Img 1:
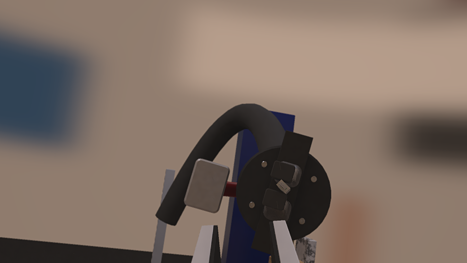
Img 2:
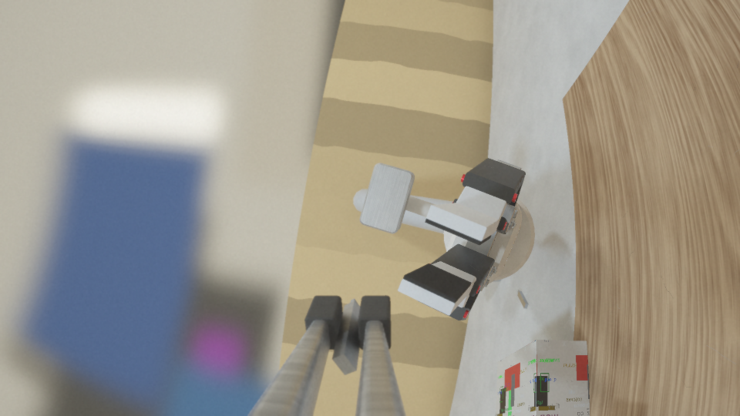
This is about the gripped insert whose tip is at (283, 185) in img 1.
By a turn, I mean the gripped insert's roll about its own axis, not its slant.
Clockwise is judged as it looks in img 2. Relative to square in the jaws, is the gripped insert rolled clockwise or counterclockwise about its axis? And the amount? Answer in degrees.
counterclockwise, 28 degrees
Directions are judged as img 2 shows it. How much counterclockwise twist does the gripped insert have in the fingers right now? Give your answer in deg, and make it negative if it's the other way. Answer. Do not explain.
28
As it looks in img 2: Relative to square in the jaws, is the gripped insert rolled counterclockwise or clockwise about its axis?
counterclockwise
